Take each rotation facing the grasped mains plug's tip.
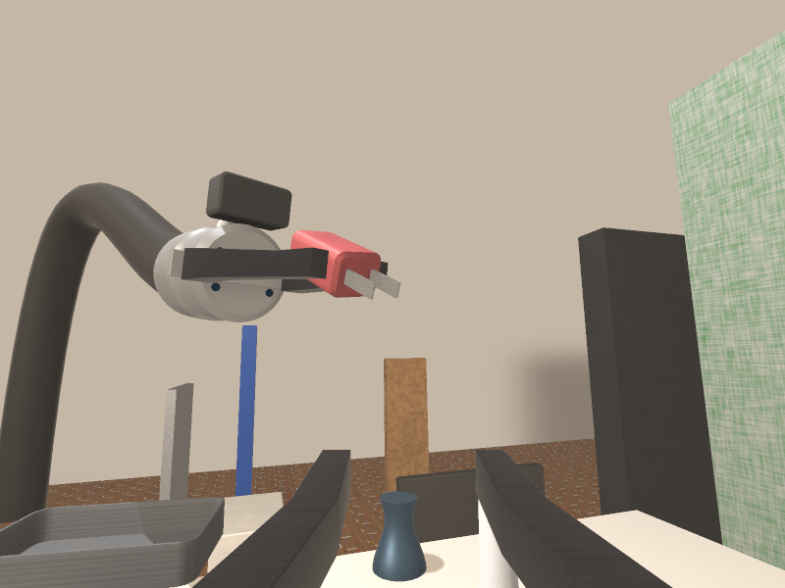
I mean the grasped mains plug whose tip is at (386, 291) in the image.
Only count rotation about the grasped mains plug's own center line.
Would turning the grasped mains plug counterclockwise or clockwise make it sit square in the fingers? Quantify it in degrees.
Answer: Clockwise, 8°

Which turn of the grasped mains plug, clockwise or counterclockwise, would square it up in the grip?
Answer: Clockwise
